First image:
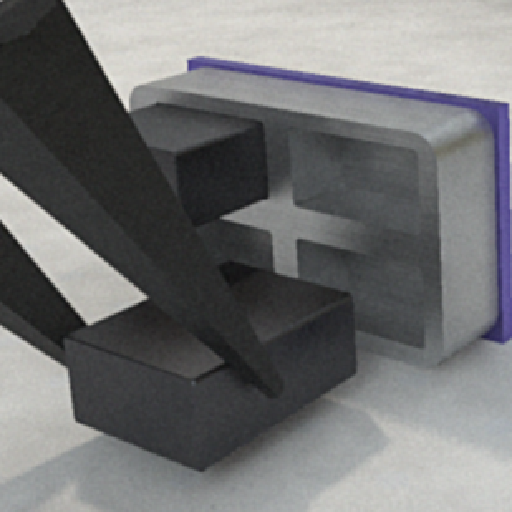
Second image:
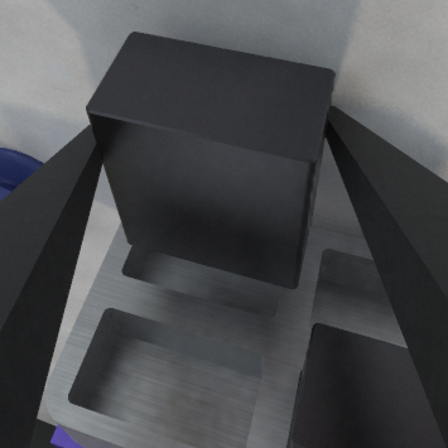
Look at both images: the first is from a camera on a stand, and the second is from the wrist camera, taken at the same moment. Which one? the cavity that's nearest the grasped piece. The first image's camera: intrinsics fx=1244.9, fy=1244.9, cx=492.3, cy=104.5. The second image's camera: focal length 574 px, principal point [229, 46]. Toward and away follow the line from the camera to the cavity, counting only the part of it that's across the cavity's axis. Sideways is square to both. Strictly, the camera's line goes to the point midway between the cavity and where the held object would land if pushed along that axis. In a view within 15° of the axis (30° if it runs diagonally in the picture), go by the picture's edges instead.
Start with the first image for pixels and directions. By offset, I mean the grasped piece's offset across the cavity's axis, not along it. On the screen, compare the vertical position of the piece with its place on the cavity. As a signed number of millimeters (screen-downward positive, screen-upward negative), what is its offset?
-3 mm
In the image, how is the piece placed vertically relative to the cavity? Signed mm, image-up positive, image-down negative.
+3 mm
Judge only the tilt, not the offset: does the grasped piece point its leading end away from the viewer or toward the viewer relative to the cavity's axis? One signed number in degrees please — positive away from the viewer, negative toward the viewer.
0
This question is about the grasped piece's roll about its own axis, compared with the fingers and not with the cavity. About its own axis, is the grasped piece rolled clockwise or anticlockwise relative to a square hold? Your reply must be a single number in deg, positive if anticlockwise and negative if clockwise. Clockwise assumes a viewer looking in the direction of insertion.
-20
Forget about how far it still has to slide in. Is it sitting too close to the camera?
No
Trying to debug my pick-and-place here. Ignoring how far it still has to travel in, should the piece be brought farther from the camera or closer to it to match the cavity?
Closer
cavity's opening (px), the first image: [358, 292]
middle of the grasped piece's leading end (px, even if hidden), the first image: [291, 315]
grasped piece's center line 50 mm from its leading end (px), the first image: [161, 386]
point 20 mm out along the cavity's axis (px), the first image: [315, 315]
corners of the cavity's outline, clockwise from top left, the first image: [295, 236], [422, 268], [425, 350], [300, 313]
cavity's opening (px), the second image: [207, 256]
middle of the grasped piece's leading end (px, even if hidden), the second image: [221, 225]
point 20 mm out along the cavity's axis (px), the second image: [204, 226]
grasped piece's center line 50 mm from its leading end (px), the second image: [215, 118]
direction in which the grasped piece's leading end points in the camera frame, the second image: [0.02, 0.71, 0.71]
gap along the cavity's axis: 24 mm
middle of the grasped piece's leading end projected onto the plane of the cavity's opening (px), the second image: [224, 262]
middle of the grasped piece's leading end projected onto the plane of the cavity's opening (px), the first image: [345, 287]
